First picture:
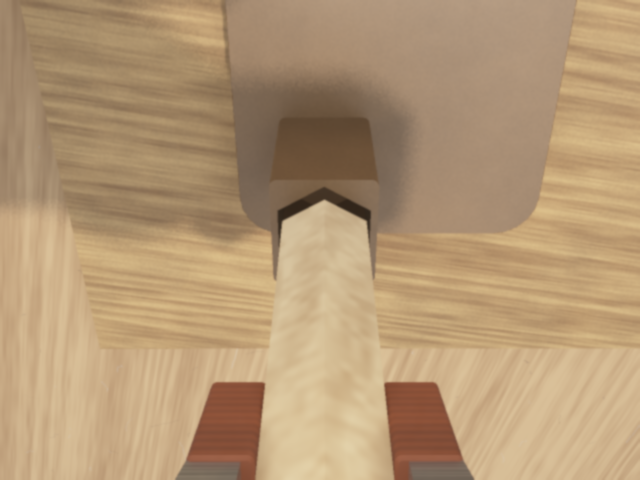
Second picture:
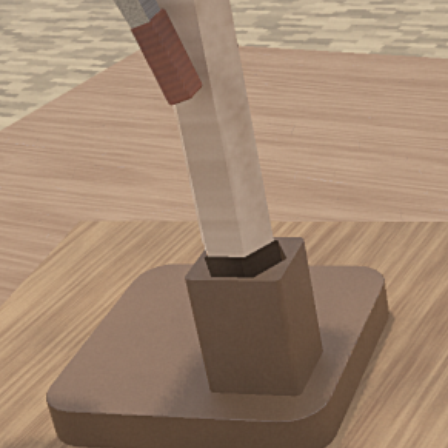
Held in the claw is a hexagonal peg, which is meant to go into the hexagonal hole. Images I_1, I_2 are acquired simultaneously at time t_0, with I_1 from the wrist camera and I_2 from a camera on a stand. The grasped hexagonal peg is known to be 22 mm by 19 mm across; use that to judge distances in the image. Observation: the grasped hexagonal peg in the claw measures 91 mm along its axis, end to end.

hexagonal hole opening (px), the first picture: [324, 233]
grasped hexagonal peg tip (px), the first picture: [324, 241]
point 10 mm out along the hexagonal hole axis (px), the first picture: [324, 256]
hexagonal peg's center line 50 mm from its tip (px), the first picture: [324, 399]
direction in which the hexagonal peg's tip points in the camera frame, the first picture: [0.00, -0.52, 0.85]
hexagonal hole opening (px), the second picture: [245, 258]
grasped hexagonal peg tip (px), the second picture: [237, 240]
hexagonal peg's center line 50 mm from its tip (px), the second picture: [204, 73]
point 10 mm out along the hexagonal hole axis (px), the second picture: [239, 227]
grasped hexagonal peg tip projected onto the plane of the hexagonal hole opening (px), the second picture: [241, 257]
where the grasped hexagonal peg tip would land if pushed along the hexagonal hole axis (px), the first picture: [324, 229]
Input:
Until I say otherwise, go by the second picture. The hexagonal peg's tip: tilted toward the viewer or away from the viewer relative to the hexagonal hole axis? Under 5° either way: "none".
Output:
none
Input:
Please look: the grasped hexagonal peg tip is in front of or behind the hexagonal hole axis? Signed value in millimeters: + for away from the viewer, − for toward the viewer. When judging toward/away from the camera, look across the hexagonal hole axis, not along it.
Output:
1
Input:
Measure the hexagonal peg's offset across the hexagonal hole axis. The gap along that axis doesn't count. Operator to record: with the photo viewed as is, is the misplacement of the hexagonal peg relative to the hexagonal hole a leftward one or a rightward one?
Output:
Leftward
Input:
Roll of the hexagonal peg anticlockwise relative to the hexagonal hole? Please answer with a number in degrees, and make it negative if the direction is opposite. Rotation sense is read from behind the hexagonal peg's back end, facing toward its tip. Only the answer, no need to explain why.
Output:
0
